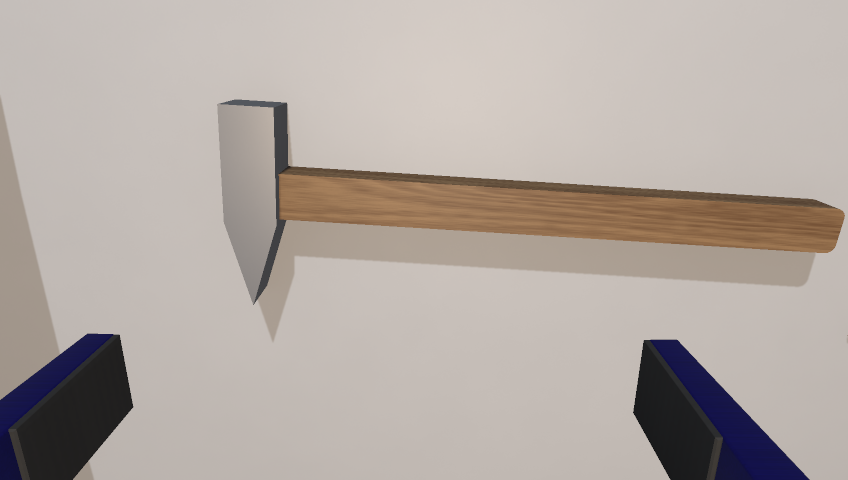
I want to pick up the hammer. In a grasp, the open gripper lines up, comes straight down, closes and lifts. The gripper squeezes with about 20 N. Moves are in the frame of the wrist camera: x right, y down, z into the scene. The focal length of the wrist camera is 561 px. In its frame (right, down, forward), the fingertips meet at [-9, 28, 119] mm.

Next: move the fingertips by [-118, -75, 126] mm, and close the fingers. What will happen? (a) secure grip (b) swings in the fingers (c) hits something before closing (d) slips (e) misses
c

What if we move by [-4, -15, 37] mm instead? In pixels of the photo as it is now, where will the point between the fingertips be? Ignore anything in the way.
[376, 289]
